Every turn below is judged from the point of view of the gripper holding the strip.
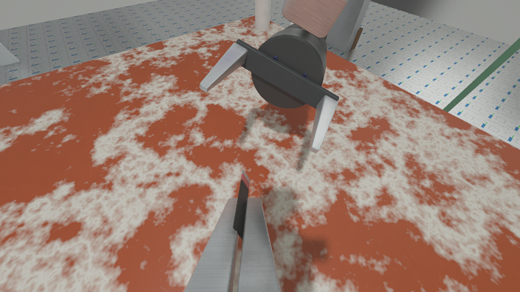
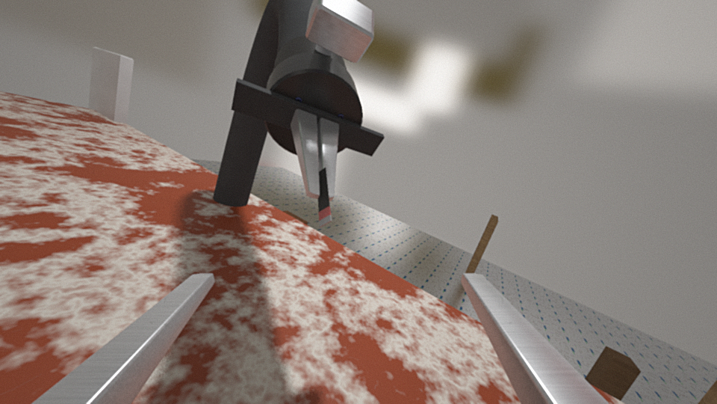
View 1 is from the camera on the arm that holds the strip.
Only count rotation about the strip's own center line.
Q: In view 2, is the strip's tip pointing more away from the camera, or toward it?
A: toward

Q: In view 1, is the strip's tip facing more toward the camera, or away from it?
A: away

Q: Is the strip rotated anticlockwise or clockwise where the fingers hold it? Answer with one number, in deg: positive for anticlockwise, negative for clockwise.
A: +27.4

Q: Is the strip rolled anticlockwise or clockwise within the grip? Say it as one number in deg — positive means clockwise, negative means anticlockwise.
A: -27.4
